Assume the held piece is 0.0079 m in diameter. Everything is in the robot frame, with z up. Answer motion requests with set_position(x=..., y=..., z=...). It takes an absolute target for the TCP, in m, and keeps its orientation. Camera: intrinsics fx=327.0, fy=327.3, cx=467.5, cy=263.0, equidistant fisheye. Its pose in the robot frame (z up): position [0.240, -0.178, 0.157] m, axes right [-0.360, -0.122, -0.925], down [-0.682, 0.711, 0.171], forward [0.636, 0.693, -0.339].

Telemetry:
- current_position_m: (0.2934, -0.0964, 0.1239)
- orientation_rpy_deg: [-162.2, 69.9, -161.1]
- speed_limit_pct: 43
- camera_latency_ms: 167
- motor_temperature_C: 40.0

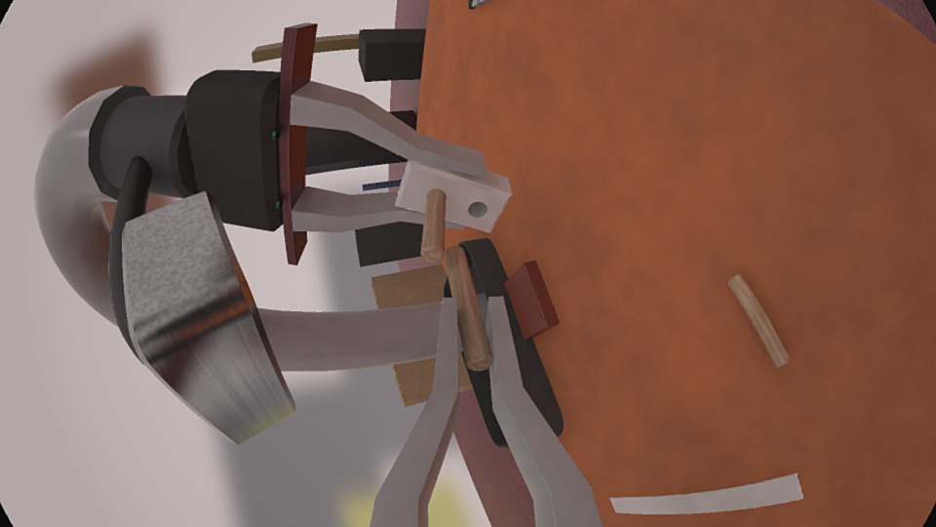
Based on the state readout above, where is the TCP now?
(0.2934, -0.0964, 0.1239)
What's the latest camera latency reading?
167 ms
